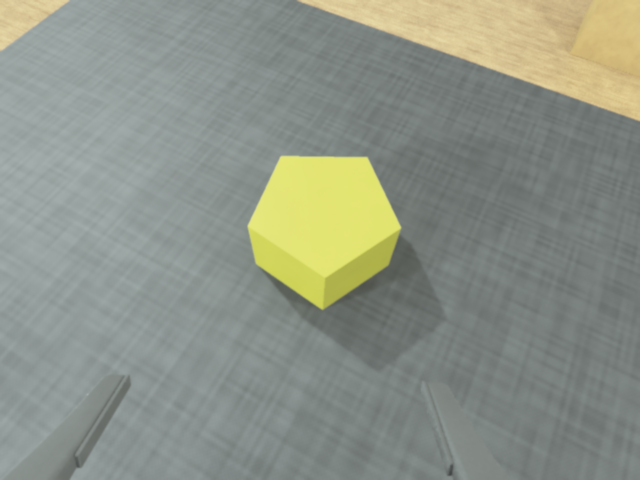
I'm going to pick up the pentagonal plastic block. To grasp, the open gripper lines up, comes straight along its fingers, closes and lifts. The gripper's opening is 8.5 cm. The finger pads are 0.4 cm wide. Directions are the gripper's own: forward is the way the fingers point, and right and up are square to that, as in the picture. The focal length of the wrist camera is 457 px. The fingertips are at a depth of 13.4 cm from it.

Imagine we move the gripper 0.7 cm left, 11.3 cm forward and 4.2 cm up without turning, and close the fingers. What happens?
A finger hits the pentagonal plastic block on the way in.

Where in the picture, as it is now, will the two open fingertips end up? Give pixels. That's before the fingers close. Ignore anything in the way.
[195, 162] and [368, 167]

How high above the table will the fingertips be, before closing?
2.8 cm

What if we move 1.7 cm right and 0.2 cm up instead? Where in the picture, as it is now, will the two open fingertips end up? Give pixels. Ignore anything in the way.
[187, 373] and [479, 380]

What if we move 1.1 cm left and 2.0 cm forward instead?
[120, 341] and [376, 347]
